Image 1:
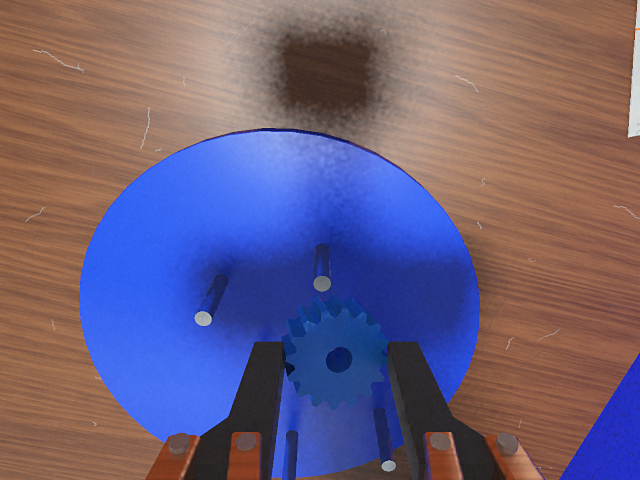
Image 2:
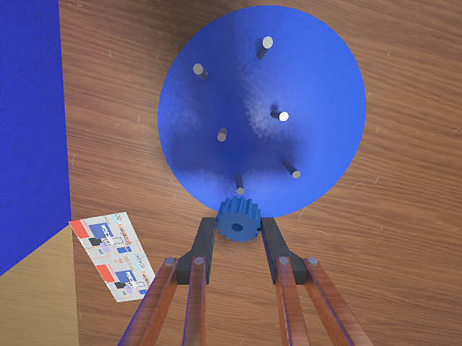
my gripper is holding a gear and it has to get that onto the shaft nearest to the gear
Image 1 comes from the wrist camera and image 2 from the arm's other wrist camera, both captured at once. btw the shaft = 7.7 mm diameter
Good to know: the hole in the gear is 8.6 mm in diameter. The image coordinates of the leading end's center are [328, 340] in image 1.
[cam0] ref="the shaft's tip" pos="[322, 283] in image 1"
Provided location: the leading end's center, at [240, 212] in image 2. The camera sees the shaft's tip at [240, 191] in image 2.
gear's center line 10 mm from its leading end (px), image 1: [334, 352]
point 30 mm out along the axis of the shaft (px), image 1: [322, 320]
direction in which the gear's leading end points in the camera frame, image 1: [-0.19, -0.16, 0.97]
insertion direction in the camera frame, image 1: [0.00, -0.36, 0.93]
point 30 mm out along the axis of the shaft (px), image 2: [242, 207]
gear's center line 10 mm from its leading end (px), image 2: [238, 221]
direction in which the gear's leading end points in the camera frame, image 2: [0.19, -0.53, 0.83]
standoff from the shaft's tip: 40.2 mm
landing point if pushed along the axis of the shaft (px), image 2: [238, 189]
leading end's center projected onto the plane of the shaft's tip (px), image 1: [326, 287]

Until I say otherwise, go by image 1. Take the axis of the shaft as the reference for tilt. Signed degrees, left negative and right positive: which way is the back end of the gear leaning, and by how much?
+11.1°

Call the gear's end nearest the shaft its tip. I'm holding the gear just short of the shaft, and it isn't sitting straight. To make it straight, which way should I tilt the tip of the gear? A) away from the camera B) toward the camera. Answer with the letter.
B

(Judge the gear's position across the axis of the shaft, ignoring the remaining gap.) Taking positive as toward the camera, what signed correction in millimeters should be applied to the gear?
+1.8 mm

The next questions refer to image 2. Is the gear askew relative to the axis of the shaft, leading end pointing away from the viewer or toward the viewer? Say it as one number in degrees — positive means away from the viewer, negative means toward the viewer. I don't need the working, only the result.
-10.7

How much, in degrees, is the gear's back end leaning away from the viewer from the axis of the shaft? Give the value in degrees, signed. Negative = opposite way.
10.7

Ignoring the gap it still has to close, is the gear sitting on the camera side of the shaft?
Yes

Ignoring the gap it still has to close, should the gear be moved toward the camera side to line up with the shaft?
No

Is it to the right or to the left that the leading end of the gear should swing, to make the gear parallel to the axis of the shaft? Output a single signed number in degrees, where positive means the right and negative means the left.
-11.9

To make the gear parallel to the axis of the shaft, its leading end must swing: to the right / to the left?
left
